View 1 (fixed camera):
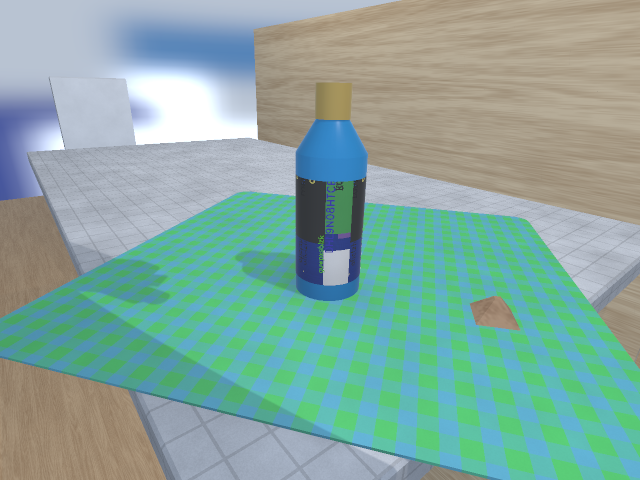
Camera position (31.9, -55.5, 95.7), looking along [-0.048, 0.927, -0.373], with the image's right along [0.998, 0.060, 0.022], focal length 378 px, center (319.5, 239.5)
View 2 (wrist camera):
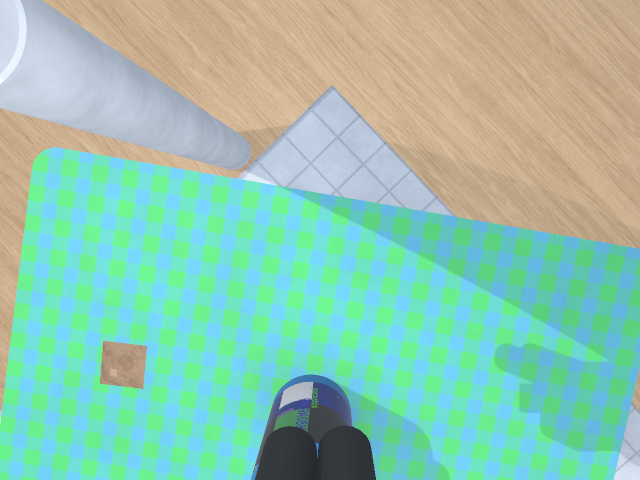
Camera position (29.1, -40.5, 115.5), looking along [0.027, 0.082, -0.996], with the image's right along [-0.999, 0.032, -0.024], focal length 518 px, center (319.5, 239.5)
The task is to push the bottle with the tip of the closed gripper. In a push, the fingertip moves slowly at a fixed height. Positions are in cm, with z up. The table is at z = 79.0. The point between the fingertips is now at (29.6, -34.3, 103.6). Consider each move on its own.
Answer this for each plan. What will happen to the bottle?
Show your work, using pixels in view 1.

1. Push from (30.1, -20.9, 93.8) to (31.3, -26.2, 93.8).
Center of mass: (329, 210)
Path: (322, 111) to (335, 116)
The push is 14.8 cm up, and the edge of the base is 2.9 cm past the center of mass.
Tipping takes table friction over about 0.2, and most tables have more.
Answer: It starts to tip over.

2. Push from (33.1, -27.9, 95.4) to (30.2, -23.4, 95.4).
Center of mass: (329, 210)
Path: (361, 93) to (322, 91)
The push is 16.4 cm up, and the edge of the base is 2.9 cm past the center of mass.
Tipping takes table friction over about 0.2, and most tables have more.
Answer: It starts to tip over.
